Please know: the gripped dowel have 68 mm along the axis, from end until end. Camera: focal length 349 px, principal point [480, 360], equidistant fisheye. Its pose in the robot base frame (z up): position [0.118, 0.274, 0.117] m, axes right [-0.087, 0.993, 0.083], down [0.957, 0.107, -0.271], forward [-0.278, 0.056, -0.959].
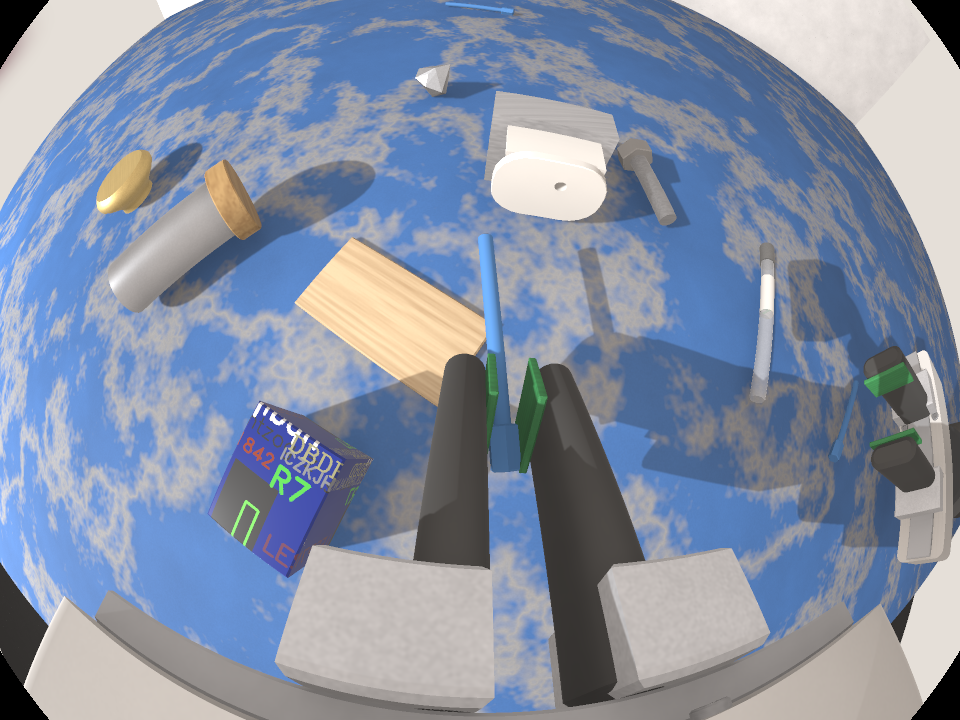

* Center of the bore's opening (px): [560, 186]
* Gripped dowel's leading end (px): [485, 236]
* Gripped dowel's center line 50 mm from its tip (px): [500, 402]
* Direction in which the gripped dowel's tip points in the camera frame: [-0.07, -0.96, 0.26]
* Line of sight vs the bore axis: 45 deg
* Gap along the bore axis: 34 mm
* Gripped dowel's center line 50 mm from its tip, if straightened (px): [469, 401]
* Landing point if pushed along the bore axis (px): [492, 163]
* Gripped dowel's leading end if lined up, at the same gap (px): [563, 259]
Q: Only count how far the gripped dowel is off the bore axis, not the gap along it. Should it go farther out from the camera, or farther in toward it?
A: Farther out from the camera, 11 mm.
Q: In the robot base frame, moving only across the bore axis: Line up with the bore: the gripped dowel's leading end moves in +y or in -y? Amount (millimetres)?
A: +y, 27 mm
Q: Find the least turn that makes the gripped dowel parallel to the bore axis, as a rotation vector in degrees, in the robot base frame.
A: [0, 0, -9]
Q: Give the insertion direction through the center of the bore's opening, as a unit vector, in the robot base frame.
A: [-1.00, 0.00, 0.00]
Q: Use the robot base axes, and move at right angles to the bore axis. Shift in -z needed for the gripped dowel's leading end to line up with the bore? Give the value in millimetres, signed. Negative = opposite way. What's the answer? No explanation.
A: 6
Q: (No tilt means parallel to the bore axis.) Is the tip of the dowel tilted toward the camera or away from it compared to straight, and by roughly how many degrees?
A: Toward the camera, 2°
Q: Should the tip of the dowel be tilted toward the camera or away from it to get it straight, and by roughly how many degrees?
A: Away from the camera, 2°
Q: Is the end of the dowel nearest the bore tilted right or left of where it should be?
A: left
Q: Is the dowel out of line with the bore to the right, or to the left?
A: left
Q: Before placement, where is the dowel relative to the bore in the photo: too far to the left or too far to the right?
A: It's too far to the left.
